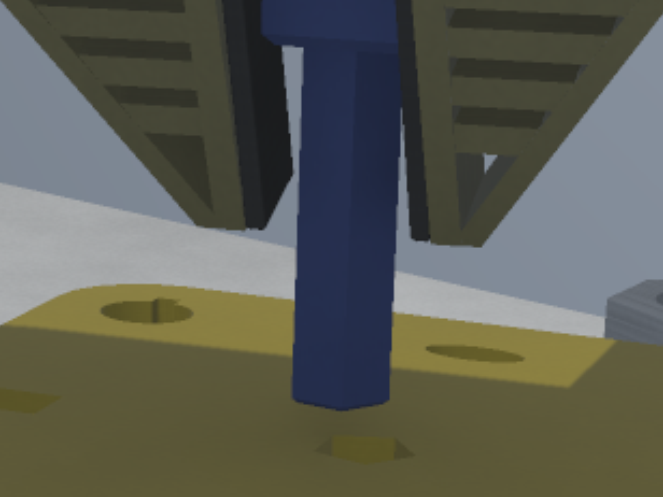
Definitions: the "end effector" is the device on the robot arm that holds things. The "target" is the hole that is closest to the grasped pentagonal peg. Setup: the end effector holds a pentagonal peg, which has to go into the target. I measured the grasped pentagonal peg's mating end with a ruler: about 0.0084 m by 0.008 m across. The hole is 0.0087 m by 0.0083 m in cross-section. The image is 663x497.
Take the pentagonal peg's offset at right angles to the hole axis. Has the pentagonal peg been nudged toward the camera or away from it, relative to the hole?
Away from it

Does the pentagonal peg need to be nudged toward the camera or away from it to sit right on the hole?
Toward it

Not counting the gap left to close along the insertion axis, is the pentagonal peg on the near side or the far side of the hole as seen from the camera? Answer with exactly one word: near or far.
far

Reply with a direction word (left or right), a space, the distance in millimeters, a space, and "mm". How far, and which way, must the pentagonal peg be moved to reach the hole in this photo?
right 2 mm
